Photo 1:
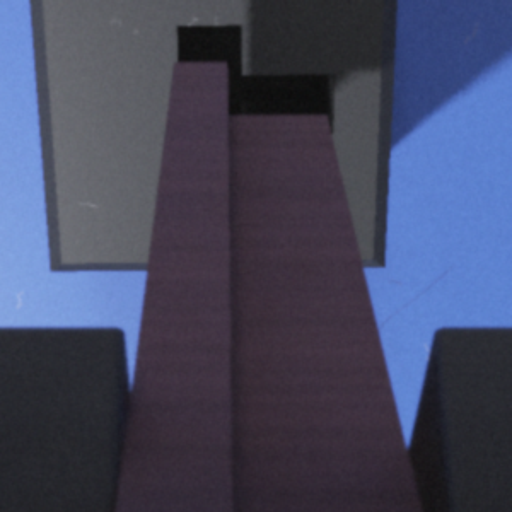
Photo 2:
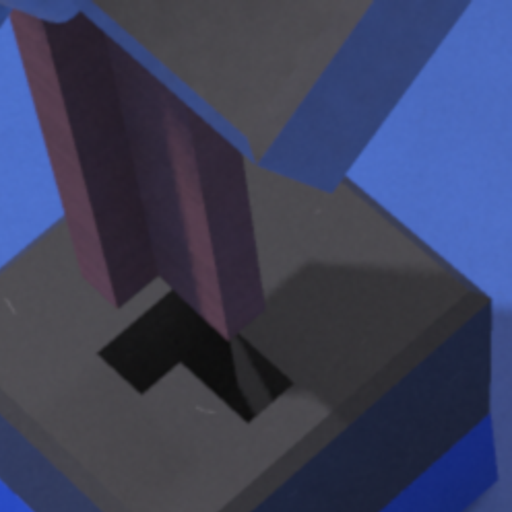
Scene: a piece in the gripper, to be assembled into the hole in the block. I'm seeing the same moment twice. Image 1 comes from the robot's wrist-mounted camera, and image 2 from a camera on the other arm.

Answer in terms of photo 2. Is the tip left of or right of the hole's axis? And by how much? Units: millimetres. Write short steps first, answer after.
Tip at (194, 282), hole at (213, 351)
Gap along the axis ≈ 11.6 mm
Pushed straight in, it lands at (207, 346)
Its miss has a component of 4.9 px left
Scale that way ≈ 10.51 px/mm
Offset = 4.9 / 10.51 = 0.5 mm
Answer: 0.5 mm left
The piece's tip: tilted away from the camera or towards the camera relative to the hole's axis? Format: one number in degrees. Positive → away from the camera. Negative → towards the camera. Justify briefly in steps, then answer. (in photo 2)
Tip at (194, 282)
20 mm back along its center line: (169, 153)
If it were straight, that would be at (169, 153)
The difference has a component of 0.3 px away from the camera
At about 10.14 px/mm, that's 0.3 / 10.14 = 0.0 mm
Its rear end leans asin(0.0 / 20) = 0° that way
Answer: 0
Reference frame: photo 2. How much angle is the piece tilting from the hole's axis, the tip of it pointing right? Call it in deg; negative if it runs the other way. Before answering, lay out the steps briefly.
Tip at (194, 282)
20 mm back along its center line: (169, 153)
If it were straight, that would be at (169, 153)
The difference has a component of 0.4 px right
At about 12.08 px/mm, that's 0.4 / 12.08 = 0.0 mm
Its rear end leans asin(0.0 / 20) = 0° that way
Answer: 0
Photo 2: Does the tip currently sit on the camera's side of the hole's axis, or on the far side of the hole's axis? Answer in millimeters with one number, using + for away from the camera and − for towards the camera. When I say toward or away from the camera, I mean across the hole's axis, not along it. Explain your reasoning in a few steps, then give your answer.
Photo 2: tip at (194, 282), hole at (213, 351)
Photo 1: tip at (250, 136), hole at (256, 105)
Let g be the gap along the axis, d the offset away from photo 2's camera, and s the offset to the right in photo 2
s ≈ -0.5 mm
In photo 2 it looks 6.5 mm out along the axis: 0.51 g + 0.86 d = 6.5
In photo 1 it looks 2.8 mm out along the axis: 0.25 g - 0.59 d - 0.77 s = 2.8
Solving: g = 11.5 mm, d = 0.8 mm
Answer: 0.8
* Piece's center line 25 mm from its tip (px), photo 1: (255, 220)
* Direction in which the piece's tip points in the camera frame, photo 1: [0.00, -0.50, 0.87]
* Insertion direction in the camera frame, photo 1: [0.00, -0.50, 0.87]
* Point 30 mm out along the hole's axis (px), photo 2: (178, 170)
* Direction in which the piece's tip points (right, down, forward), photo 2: [0.08, 0.35, 0.93]
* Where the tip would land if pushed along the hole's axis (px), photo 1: (248, 105)
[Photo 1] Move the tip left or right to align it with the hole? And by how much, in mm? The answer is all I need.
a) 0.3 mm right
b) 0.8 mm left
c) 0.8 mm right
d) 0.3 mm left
c
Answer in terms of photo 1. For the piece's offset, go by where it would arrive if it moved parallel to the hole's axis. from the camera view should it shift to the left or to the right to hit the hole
to the right
